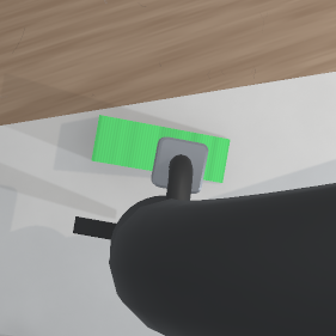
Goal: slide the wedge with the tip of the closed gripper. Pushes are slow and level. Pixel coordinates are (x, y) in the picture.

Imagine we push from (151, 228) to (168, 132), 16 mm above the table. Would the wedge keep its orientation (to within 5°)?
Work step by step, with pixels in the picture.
In the picture, it goes mostly up.
The center of mass is at (143, 146).
The push's line passes right of the center of mass.
Pushing up, right of the center of mass, turns it counterclockwise.
Answer: No.
